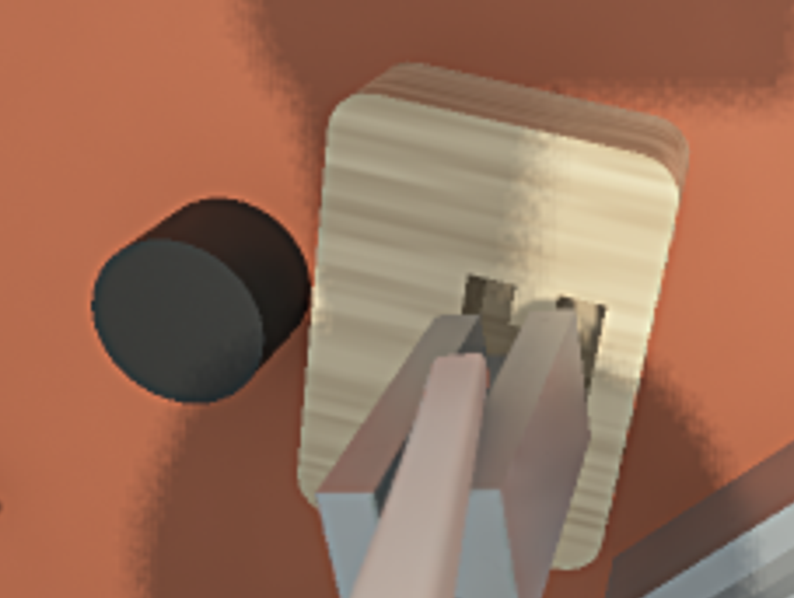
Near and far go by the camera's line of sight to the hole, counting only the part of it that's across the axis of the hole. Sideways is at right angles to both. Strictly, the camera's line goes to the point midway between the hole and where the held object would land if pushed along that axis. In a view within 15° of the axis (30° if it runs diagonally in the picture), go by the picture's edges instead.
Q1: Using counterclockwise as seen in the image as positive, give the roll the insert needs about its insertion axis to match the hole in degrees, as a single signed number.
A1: -17
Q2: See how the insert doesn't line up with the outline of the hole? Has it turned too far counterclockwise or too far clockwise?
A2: counterclockwise
